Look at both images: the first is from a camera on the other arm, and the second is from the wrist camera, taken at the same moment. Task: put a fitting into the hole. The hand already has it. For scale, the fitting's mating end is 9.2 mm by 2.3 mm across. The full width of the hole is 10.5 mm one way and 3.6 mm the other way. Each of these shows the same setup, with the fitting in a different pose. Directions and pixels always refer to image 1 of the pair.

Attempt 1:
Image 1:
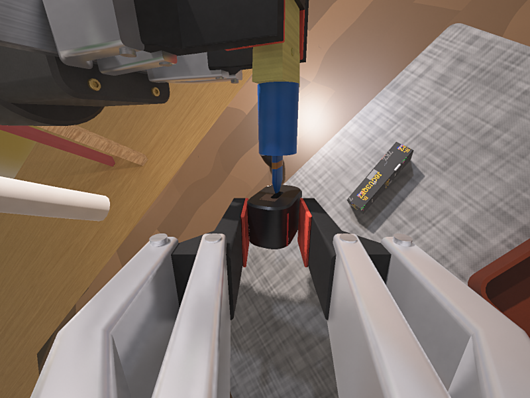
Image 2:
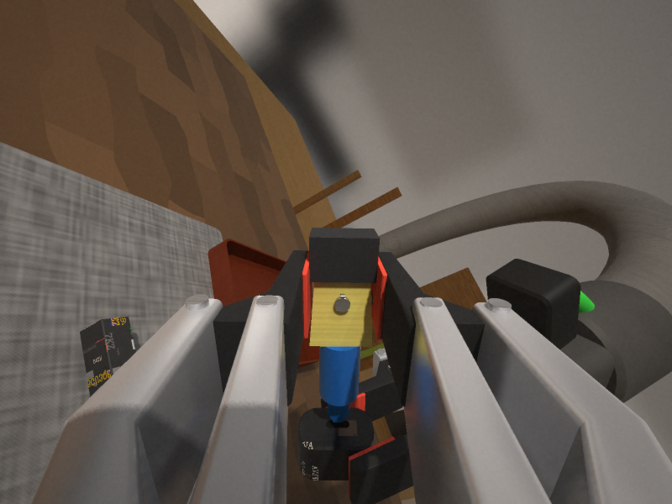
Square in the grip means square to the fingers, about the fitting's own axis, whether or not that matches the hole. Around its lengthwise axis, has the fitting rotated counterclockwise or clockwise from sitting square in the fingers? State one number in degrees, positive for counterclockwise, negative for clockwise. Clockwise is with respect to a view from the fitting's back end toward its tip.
0.0

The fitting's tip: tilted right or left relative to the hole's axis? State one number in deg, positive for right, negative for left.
0.0

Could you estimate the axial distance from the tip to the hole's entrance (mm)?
1.5 mm

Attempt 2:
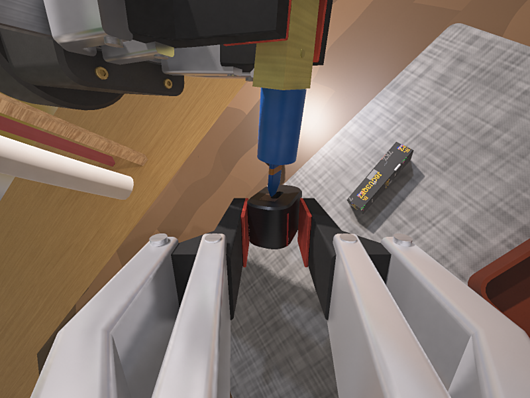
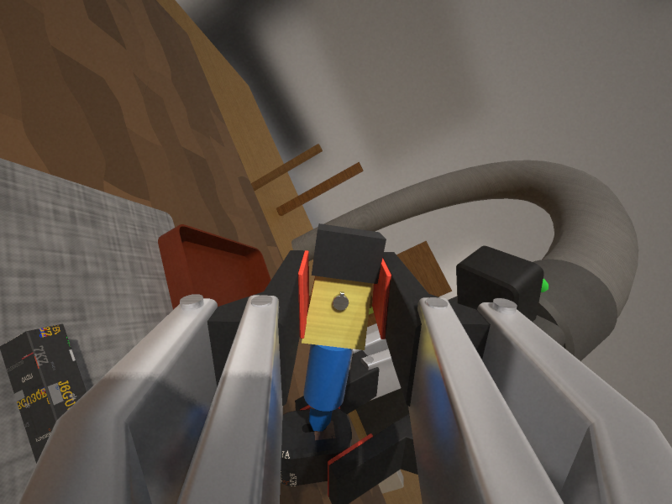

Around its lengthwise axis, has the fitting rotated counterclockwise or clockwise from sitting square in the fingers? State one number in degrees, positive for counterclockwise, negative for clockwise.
0.6

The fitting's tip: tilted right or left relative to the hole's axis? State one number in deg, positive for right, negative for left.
-5.1

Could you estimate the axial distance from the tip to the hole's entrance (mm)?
0.4 mm

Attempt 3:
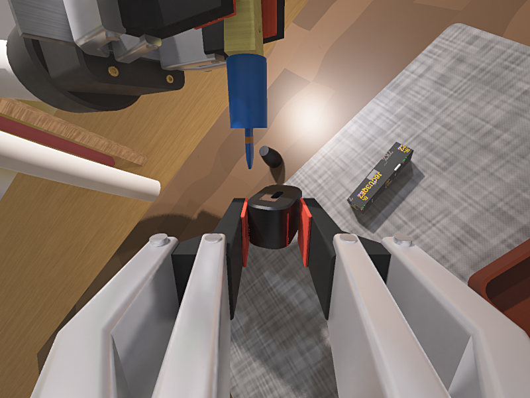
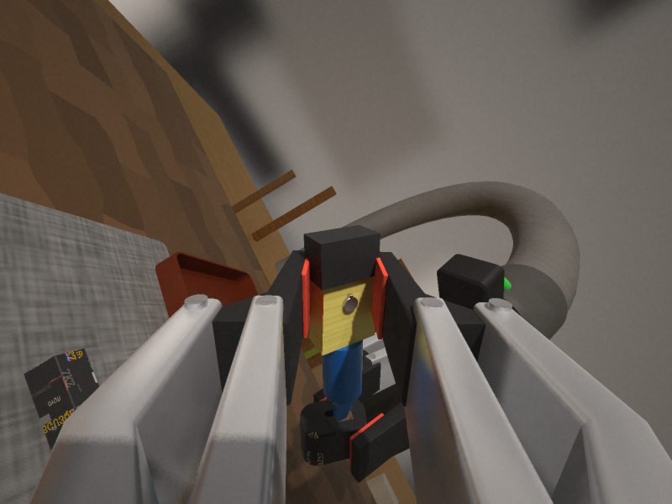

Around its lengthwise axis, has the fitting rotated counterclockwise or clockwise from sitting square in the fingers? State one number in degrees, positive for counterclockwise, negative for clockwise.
28.8

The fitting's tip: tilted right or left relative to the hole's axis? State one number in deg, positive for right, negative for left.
0.0

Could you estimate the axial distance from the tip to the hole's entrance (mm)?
11.5 mm

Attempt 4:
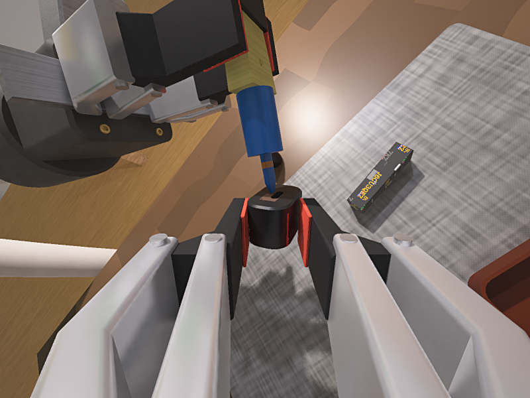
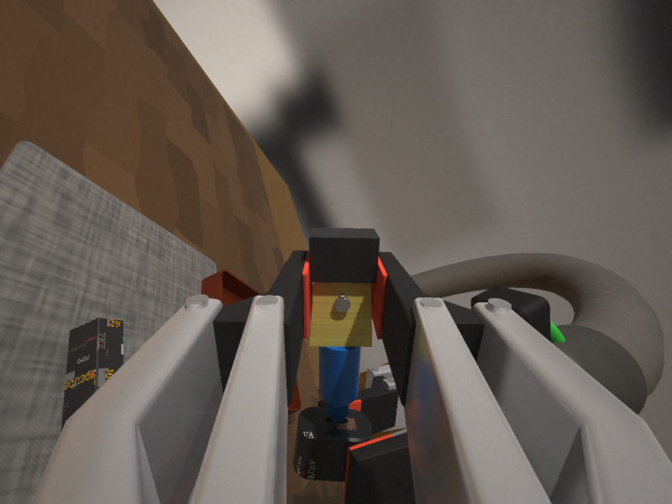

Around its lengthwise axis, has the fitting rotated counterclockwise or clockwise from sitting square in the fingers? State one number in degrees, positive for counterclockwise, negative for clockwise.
0.0

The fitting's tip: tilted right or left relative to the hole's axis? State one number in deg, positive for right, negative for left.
10.2

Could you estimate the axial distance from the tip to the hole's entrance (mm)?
1.1 mm

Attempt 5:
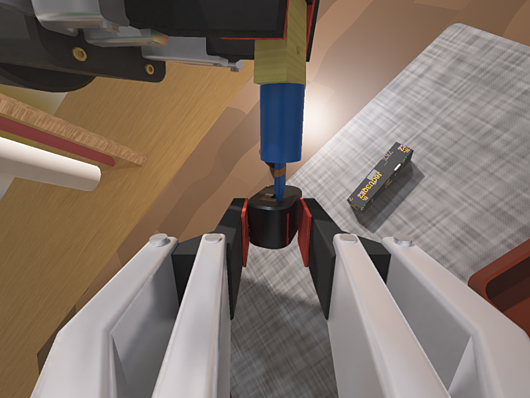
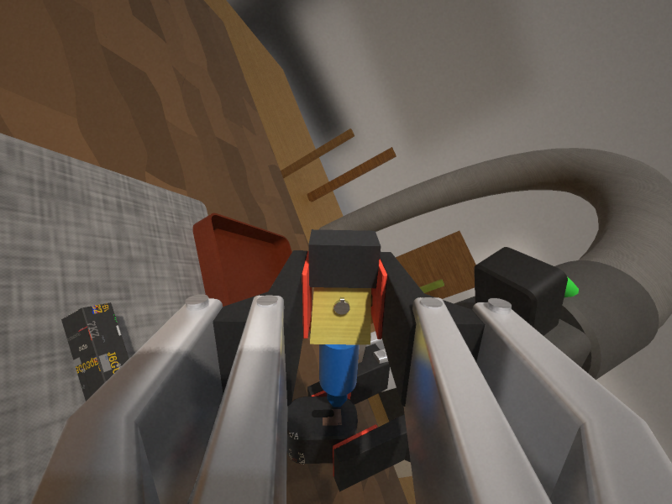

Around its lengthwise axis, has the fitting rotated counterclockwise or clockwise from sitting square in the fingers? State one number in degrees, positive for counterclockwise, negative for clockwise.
0.0

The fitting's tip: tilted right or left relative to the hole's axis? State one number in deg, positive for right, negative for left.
-0.4

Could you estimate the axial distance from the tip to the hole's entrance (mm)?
0.2 mm

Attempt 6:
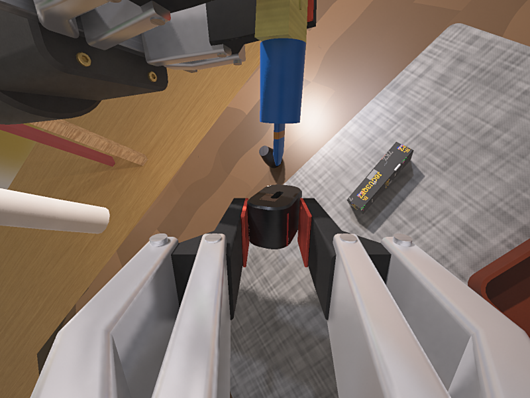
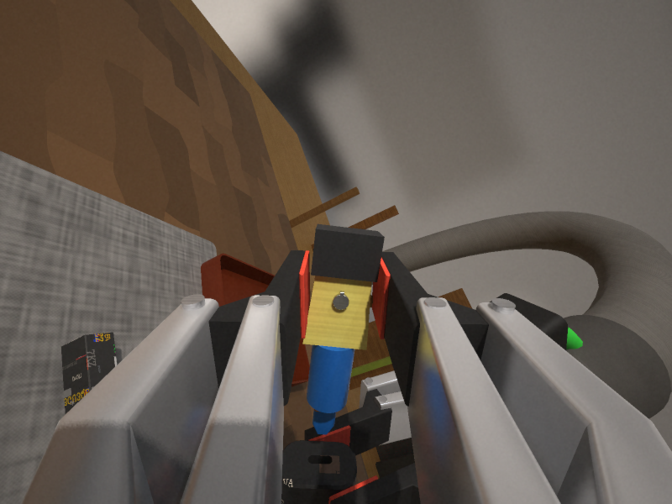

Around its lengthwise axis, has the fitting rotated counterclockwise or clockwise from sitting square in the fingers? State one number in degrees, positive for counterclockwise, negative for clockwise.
0.3

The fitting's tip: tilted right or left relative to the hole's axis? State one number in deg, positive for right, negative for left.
-1.8

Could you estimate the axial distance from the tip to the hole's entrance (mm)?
14.2 mm
